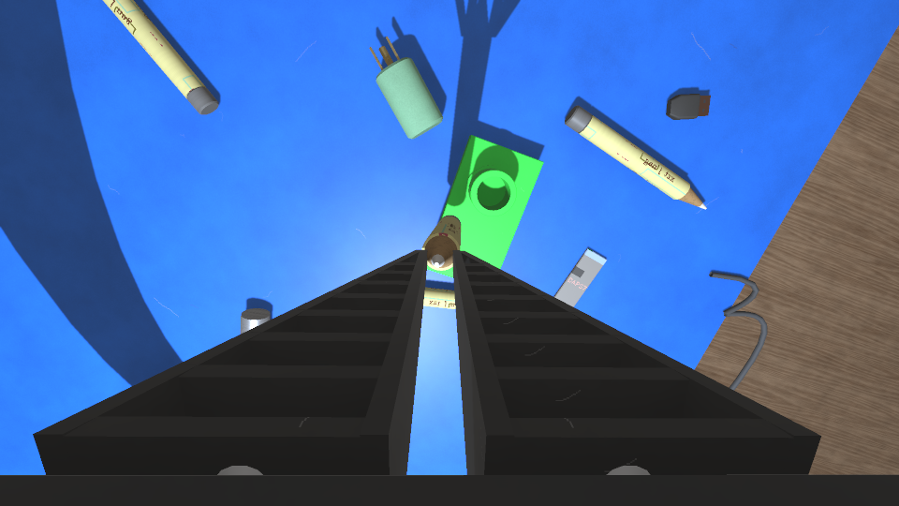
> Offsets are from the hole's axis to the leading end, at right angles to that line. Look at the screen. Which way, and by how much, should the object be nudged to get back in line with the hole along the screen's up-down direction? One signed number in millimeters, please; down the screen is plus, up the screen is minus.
-21.6 mm
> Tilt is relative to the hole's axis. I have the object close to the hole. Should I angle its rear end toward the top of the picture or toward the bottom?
Bottom
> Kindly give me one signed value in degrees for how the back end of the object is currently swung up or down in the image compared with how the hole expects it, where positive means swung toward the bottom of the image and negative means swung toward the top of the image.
-6°
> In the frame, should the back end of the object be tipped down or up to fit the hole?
down
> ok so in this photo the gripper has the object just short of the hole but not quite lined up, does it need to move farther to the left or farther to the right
farther to the right
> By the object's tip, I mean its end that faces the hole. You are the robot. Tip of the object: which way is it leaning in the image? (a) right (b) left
a
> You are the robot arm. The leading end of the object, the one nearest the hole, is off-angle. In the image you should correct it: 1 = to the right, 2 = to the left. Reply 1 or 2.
2
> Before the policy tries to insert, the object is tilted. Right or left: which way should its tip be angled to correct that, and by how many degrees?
Left, 3 degrees
